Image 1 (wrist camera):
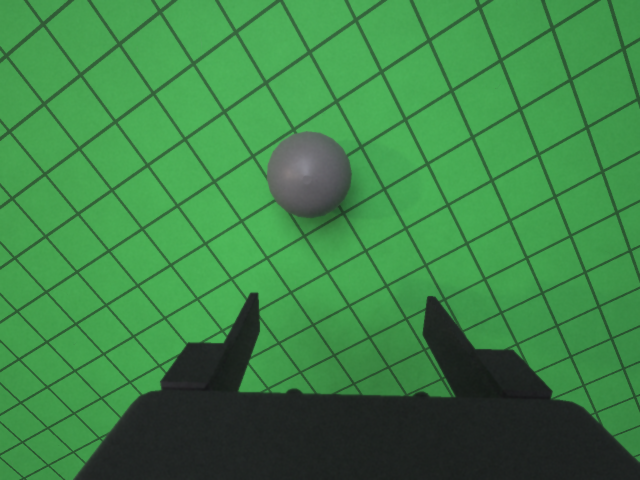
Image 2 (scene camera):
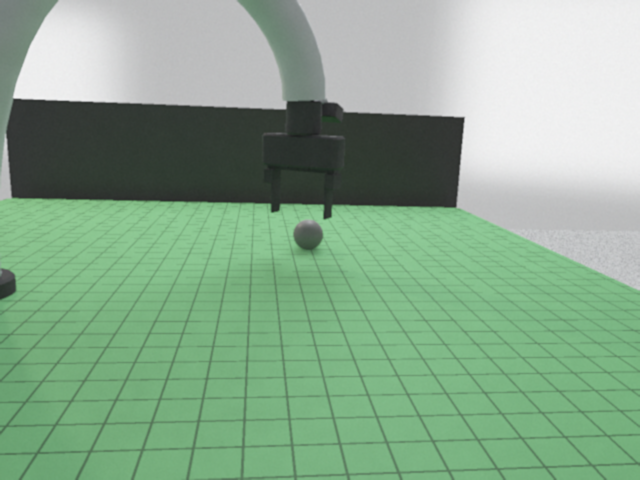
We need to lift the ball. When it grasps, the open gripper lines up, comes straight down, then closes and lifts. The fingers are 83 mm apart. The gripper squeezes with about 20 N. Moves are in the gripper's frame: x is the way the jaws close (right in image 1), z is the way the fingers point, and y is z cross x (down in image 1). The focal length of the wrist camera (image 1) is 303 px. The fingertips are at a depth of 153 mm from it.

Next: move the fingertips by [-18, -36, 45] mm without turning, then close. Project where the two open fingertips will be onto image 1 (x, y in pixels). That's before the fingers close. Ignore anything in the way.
[244, 222] and [378, 225]

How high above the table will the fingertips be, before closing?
22 mm

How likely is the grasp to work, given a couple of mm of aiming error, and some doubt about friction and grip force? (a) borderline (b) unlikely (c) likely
b
